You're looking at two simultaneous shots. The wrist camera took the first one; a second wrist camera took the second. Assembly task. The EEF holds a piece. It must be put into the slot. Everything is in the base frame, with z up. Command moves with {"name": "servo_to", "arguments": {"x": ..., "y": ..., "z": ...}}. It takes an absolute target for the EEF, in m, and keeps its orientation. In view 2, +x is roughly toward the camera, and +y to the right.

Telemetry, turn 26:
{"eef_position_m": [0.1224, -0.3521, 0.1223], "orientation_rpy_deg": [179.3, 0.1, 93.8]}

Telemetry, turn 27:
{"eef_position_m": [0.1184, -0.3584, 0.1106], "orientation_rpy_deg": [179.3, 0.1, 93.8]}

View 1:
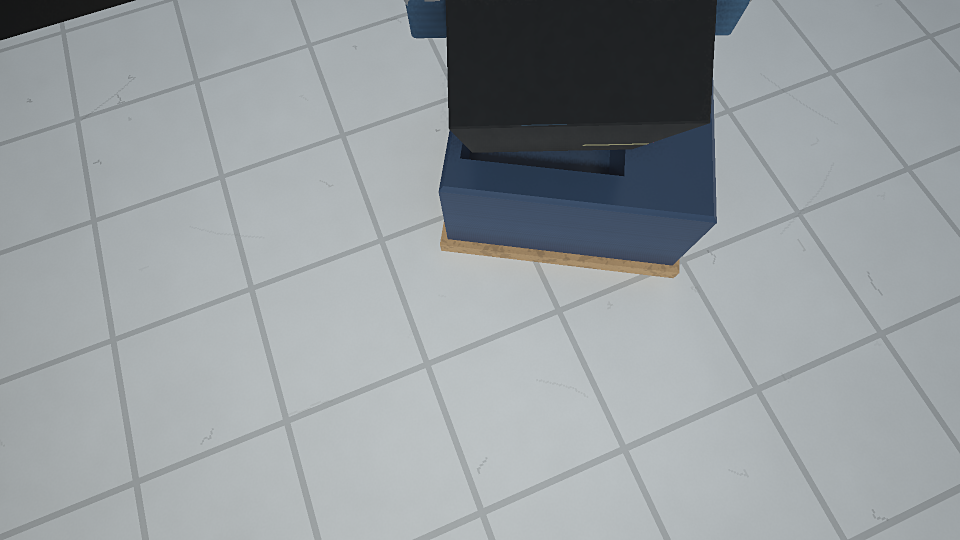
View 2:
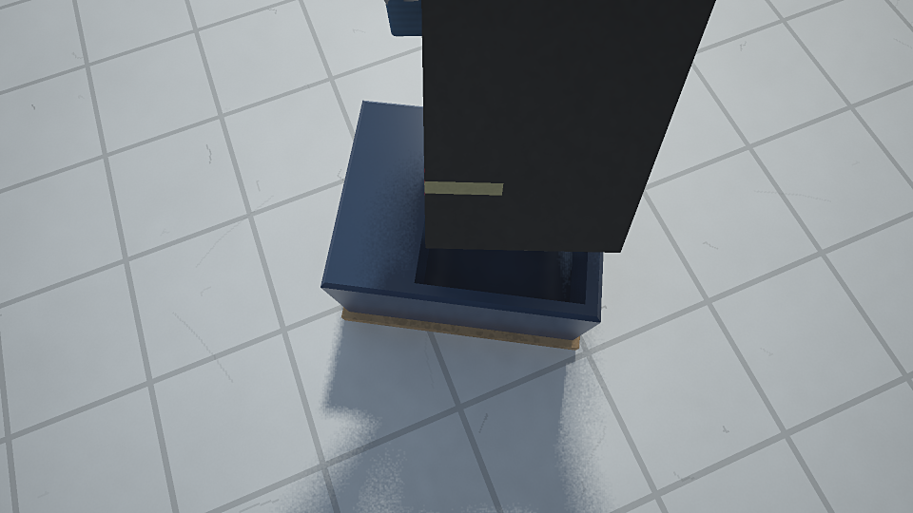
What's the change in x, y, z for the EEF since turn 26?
[-0.0040, -0.0063, -0.0117]
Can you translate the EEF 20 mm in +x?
{"name": "servo_to", "arguments": {"x": 0.1384, "y": -0.3584, "z": 0.1106}}
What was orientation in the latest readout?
[179.3, 0.1, 93.8]
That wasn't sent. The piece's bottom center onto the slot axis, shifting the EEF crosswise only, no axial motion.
{"name": "servo_to", "arguments": {"x": 0.1189, "y": -0.3592, "z": 0.1106}}
